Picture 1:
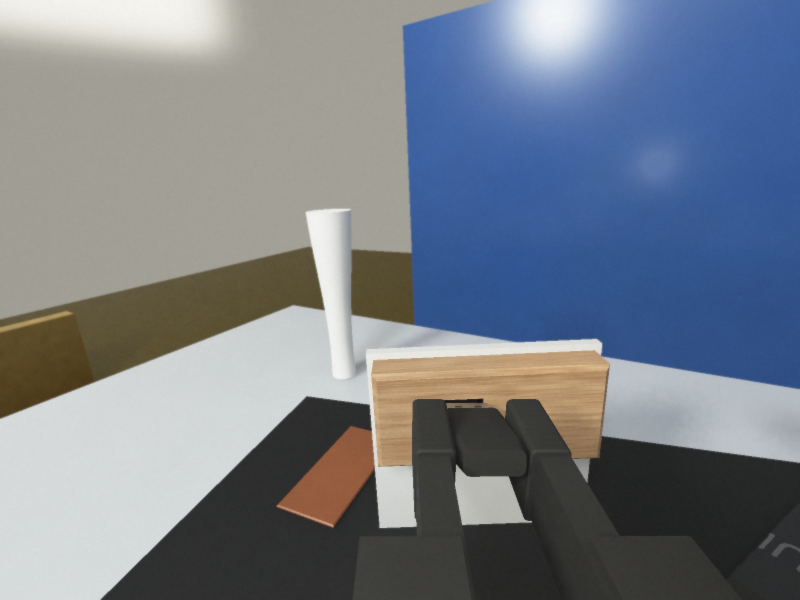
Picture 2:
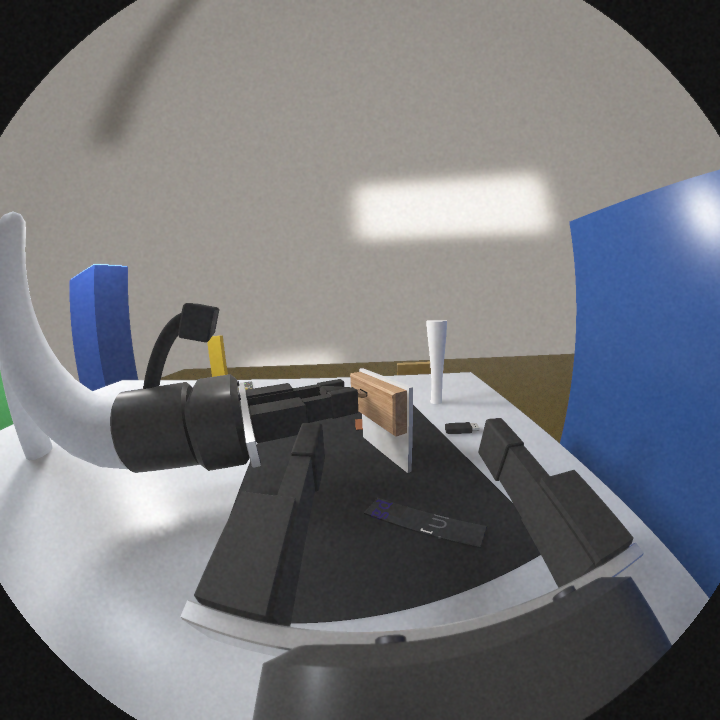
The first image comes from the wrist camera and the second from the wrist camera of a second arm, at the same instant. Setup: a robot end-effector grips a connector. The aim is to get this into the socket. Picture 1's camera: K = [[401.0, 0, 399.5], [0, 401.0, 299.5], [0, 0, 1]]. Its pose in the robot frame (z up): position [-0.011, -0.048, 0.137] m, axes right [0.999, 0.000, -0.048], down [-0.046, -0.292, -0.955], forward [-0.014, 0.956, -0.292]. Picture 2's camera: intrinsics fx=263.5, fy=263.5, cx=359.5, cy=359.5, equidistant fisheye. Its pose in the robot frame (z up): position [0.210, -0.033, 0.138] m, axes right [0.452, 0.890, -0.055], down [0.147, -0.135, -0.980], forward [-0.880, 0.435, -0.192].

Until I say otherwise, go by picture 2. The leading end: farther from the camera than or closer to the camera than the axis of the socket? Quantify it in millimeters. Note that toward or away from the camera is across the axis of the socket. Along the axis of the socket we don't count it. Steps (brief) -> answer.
Picture 2: leading end at x=362, y=393, socket at x=363, y=392
Picture 1: leading end at x=465, y=409, socket at x=461, y=406
Let g be the gap along the axis, d the offset away from picture 2's camera, and s the offset downward in picture 2
s ≈ 0.6 mm
In picture 2 it looks 1.1 mm out along the axis: 0.9 g + 0.43 d = 1.1
In picture 1 it looks 1.3 mm across the axis (right is positive): -0.99 d + 0.13 s = 1.3
Solving: g = 1.8 mm, d = -1.2 mm
=> Closer, 1.2 mm
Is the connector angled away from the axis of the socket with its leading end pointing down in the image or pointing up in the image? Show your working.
Leading end at x=362, y=393
30 mm back along its center line: x=332, y=392
If it were straight, that would be at x=331, y=400
The difference has a component of 7.6 px up in the image
At about 1.17 px/mm, that's 7.6 / 1.17 = 6.5 mm
Its back end leans asin(6.5 / 30) = 13° that way, so its leading end points down in the image
=> Down
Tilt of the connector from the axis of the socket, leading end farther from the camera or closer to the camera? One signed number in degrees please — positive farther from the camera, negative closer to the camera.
6
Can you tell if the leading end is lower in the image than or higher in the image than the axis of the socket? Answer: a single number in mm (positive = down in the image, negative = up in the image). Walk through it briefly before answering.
Leading end at x=362, y=393, socket at x=363, y=392
Gap along the axis ≈ 1.8 mm
Pushed straight in, it lands at x=364, y=393
Its miss has a component of 0.6 px down in the image
Scale that way ≈ 1.1 px/mm
Offset = 0.6 / 1.1 = 0.5 mm
=> 0.5
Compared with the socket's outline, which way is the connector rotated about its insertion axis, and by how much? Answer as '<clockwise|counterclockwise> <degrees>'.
clockwise 3
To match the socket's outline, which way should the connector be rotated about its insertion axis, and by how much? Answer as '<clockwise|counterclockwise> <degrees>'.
counterclockwise 3
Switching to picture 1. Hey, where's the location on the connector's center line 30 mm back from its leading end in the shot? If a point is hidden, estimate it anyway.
x=486, y=448
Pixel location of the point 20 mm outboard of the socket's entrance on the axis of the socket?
x=471, y=444
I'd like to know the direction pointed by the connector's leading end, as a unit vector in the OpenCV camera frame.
[-0.01, -0.05, 1.00]
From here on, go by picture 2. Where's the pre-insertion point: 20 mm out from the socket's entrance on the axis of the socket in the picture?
x=343, y=397
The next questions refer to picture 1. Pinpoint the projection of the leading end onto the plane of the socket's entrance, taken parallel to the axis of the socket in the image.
x=465, y=406
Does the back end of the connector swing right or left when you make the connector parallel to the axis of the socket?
Left
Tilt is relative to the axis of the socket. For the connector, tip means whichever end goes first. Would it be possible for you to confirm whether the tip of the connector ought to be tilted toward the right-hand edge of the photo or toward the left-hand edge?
It ought to be tilted toward the right-hand edge.
